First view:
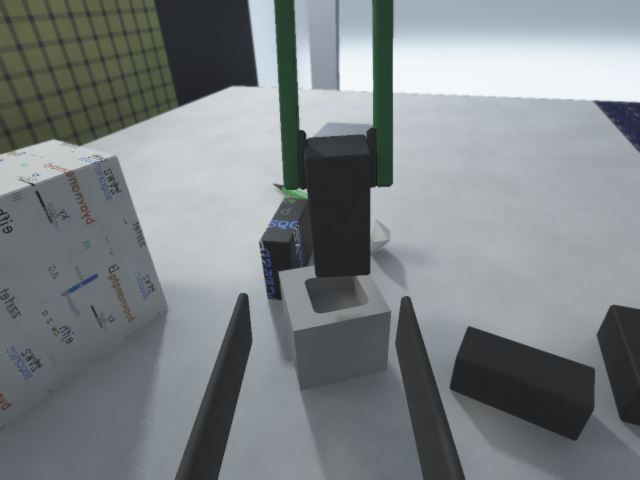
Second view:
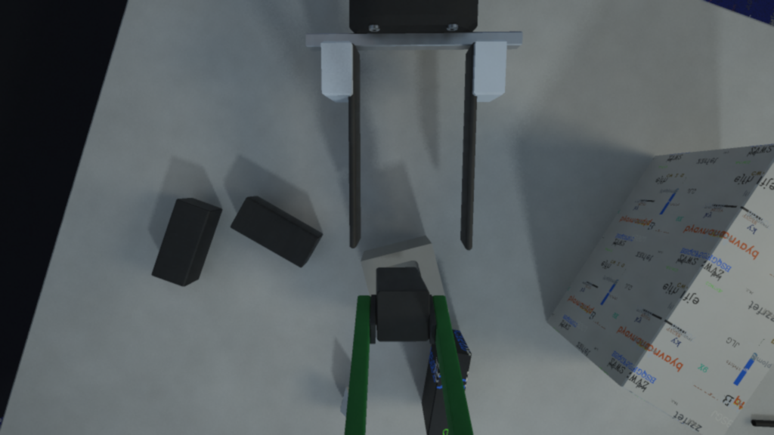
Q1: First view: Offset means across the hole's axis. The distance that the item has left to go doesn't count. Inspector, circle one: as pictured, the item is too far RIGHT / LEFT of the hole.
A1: Right
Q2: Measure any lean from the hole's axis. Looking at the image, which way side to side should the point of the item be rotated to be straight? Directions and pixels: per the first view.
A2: Left
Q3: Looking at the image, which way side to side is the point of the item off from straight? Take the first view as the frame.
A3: Right
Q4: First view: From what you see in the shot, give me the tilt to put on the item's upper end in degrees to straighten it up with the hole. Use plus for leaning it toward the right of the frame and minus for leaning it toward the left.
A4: 2°
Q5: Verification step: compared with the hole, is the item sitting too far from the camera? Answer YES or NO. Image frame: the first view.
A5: NO
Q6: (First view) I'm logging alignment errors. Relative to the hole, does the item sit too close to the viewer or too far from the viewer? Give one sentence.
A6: It sits too close to the viewer.
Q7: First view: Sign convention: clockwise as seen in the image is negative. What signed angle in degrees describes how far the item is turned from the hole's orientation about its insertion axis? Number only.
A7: -14
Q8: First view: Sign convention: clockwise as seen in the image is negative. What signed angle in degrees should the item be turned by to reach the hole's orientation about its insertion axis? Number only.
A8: 14
